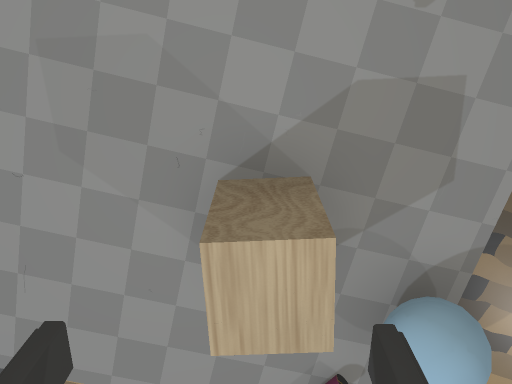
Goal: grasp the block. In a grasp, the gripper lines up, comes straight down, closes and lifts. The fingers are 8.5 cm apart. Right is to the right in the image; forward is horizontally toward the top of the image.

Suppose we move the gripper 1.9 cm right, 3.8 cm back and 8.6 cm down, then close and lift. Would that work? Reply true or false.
true
